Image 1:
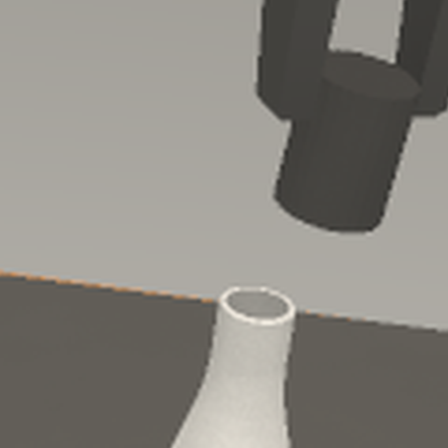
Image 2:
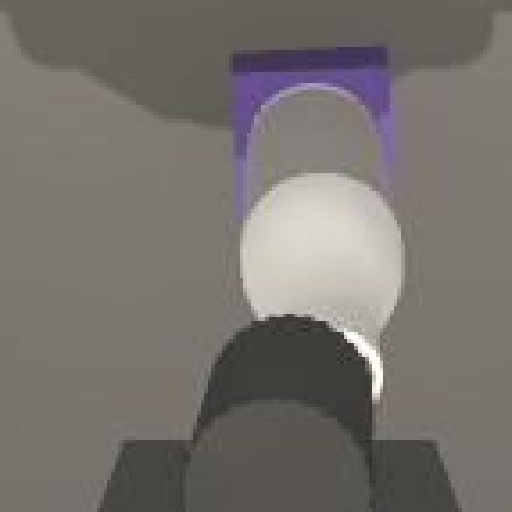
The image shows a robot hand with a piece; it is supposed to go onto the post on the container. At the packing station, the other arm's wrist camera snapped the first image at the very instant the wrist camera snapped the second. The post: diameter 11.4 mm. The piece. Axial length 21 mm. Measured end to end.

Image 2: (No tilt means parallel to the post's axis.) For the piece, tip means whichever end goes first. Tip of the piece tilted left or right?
Right
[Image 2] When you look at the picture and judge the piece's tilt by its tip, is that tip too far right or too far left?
The tip is too far right.
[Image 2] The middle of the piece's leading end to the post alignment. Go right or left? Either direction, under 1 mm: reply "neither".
Right
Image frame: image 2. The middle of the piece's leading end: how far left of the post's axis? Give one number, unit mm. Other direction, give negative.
4
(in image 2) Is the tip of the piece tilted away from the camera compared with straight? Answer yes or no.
yes
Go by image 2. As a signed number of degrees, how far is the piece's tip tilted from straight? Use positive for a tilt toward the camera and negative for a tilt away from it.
-3°
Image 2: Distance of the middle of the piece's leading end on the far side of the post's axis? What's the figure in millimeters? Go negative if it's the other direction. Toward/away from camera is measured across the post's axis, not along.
-7
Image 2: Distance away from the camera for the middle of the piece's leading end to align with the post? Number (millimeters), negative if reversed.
7
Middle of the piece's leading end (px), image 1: (327, 206)
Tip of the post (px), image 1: (257, 303)
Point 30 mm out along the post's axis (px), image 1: (289, 116)
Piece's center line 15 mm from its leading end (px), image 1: (354, 110)
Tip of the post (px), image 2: (330, 377)
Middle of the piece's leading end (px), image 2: (291, 393)
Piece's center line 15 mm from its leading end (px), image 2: (280, 461)
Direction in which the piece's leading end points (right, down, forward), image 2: [0.07, -0.16, 0.99]
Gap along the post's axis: 19 mm
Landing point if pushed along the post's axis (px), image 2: (289, 314)
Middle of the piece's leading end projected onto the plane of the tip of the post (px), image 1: (306, 325)
